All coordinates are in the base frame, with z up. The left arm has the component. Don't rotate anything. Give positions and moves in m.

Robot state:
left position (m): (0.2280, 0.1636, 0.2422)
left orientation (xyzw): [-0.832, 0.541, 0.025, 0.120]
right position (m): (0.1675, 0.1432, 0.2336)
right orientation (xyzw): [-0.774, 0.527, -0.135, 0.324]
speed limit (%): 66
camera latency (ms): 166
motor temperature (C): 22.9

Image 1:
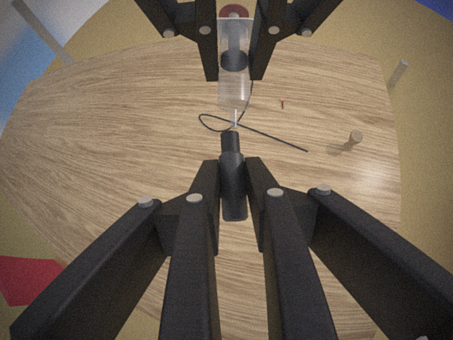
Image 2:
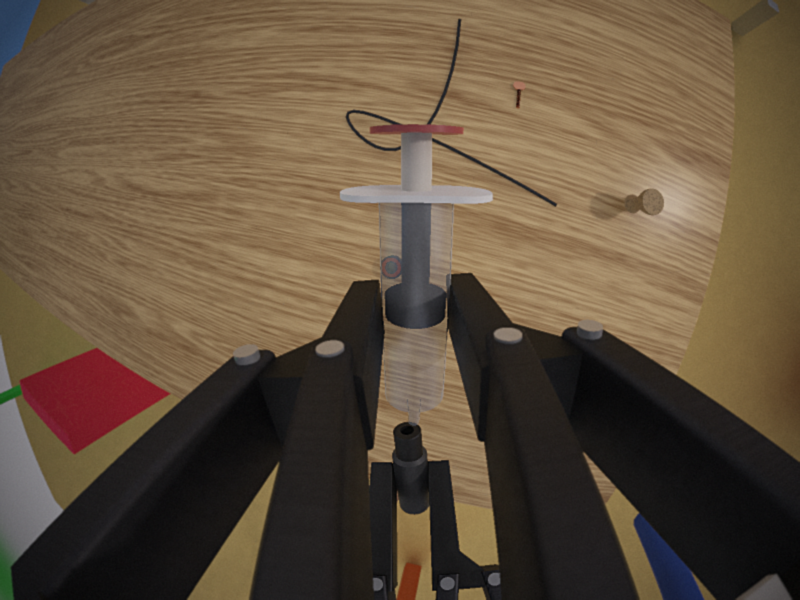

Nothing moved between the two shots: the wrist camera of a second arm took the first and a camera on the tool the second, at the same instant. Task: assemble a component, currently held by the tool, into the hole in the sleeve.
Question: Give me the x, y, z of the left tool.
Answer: (0.2280, 0.1636, 0.2422)
